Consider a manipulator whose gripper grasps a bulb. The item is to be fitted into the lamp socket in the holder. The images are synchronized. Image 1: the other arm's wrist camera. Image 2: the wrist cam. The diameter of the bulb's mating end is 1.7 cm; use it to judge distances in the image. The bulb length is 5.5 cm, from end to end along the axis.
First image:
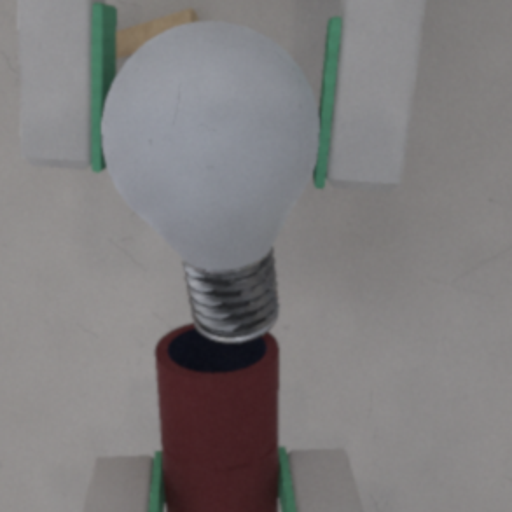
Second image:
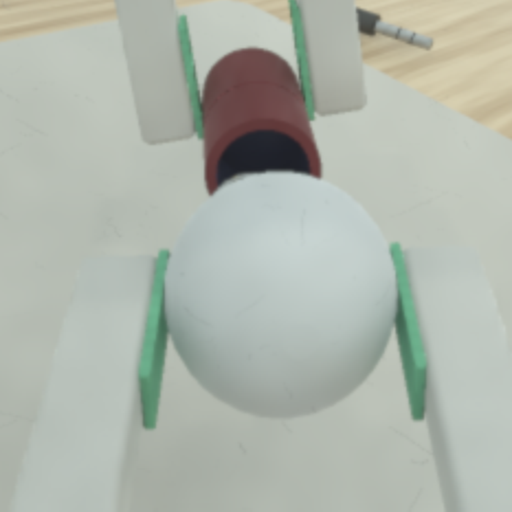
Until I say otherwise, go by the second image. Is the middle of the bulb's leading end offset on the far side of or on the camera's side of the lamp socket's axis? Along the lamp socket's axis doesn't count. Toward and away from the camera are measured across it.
far side
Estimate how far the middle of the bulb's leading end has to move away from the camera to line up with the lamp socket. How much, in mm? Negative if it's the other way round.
-6.9
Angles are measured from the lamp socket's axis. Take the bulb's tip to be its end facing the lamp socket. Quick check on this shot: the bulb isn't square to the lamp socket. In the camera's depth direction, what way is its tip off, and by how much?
Away from the camera, 12°
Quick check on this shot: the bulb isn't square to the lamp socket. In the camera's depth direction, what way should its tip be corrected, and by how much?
Toward the camera, 12°
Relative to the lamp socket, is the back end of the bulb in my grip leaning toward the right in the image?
Yes
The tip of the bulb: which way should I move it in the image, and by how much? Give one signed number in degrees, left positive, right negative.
-5°
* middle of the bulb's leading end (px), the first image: [236, 317]
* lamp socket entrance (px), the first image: [217, 347]
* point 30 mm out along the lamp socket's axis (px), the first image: [211, 190]
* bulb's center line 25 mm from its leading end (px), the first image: [220, 203]
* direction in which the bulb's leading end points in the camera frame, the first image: [0.12, 0.82, 0.56]
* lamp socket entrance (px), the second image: [263, 172]
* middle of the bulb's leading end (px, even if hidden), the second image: [249, 214]
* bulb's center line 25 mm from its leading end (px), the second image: [268, 260]
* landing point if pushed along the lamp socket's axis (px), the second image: [248, 207]
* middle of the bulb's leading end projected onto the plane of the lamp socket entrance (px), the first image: [236, 329]
